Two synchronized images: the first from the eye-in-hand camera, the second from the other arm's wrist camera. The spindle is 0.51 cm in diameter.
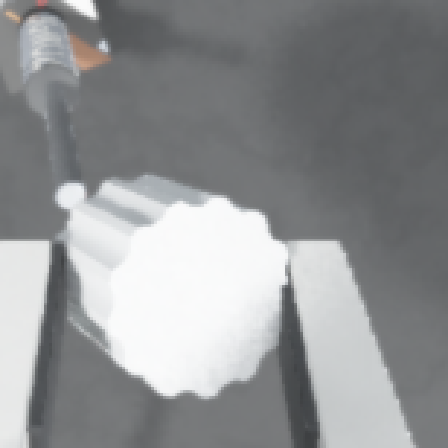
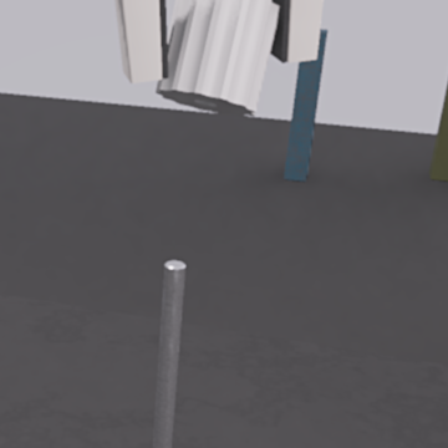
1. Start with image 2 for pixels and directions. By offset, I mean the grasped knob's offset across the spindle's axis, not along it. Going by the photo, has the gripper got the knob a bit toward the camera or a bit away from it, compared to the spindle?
A bit away from the camera, 7.9 mm.
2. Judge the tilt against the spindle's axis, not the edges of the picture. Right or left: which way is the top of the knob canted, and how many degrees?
Right, 9 degrees
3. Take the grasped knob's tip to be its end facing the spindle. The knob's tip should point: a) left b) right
b
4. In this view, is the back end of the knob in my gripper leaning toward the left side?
No
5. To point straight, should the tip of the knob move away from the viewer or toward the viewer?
away
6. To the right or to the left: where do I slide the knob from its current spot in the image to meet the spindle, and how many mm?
To the left, 4.3 mm
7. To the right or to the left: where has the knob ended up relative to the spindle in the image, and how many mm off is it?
To the right, 4.3 mm
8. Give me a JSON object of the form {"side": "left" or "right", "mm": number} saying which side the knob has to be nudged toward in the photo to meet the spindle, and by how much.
{"side": "left", "mm": 4.3}
